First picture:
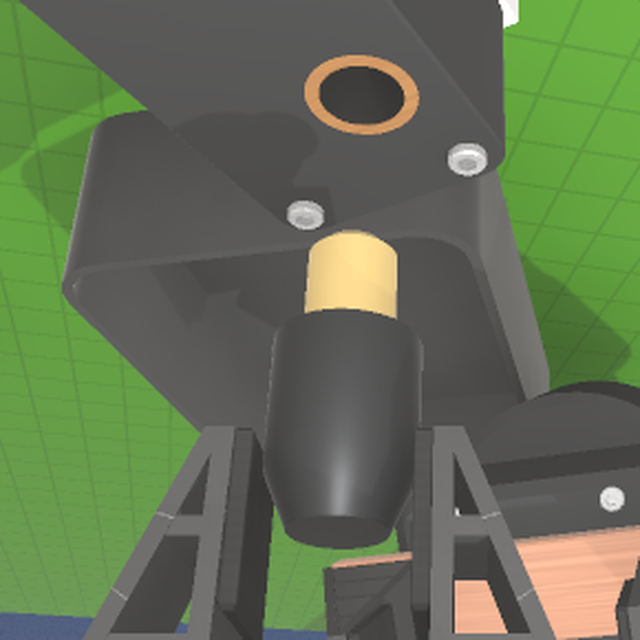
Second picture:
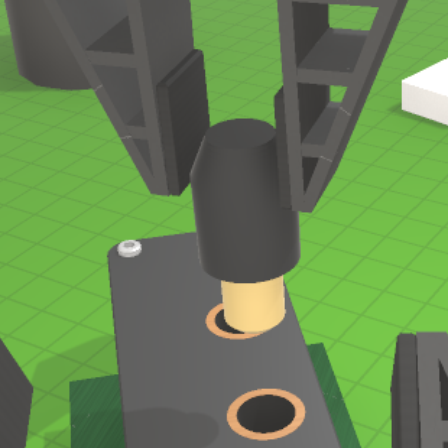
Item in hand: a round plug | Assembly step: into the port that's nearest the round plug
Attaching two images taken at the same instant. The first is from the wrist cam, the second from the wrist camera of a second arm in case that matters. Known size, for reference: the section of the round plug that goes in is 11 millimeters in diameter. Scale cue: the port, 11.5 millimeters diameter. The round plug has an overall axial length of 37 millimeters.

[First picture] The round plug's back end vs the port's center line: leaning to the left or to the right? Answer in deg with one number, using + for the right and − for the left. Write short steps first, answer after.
Tip at (354, 248)
30 mm back along its center line: (341, 471)
If it were straight, that would be at (341, 471)
The difference has a component of 0.0 px to the right
At about 8.96 px/mm, that's 0.0 / 8.96 = 0.0 mm
Its back end leans asin(0.0 / 30) = 0° that way
Answer: 0
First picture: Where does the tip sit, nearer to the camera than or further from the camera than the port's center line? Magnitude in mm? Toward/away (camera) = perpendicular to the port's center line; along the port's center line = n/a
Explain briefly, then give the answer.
The first picture: tip at (354, 248), port at (361, 96)
The second picture: tip at (255, 321), port at (266, 413)
Let g be the gap along the axis, d the offset away from the first picture's camera, and s the offset to the right in the first picture
s ≈ 0.2 mm
In the first picture it looks 18.3 mm out along the axis: 0.75 g + 0.67 d = 18.3
In the second picture it looks 16.7 mm out along the axis: 0.76 g - 0.57 d - 0.31 s = 16.7
Solving: g = 23.1 mm, d = 1.4 mm
Answer: Further, 1.4 mm
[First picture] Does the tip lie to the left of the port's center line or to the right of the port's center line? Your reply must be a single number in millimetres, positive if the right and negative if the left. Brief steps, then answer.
Tip at (354, 248), port at (361, 96)
Gap along the axis ≈ 23.1 mm
Pushed straight in, it lands at (362, 104)
Its miss has a component of 1.2 px to the right
Scale that way ≈ 7.51 px/mm
Offset = 1.2 / 7.51 = 0.2 mm
Answer: 0.2
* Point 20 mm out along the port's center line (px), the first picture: (354, 219)
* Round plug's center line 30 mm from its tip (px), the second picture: (243, 173)
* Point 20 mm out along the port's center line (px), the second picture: (259, 330)
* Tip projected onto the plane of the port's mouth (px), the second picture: (263, 418)
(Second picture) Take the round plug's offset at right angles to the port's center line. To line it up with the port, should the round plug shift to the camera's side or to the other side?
the other side
